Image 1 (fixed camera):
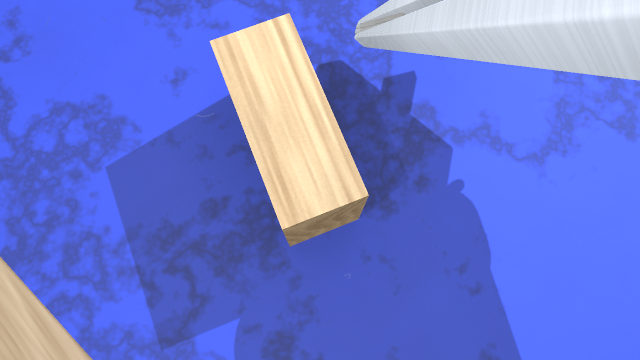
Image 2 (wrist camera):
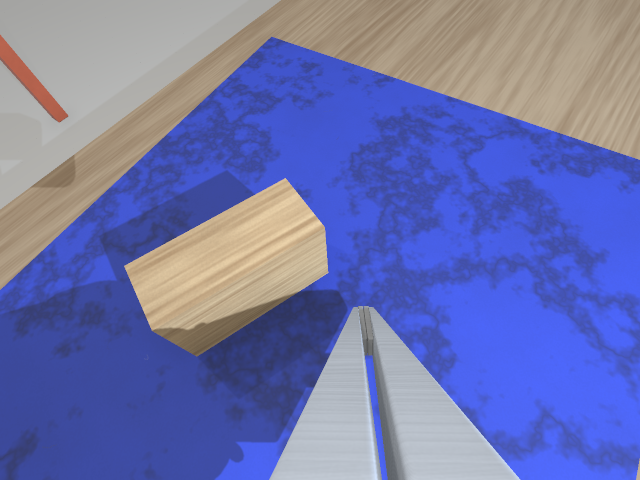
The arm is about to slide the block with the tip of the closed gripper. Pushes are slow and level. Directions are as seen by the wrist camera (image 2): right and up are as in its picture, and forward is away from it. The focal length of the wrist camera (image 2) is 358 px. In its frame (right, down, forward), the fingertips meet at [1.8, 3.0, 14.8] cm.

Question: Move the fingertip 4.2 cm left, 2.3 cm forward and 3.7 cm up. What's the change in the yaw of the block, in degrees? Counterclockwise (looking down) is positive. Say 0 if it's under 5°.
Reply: 42
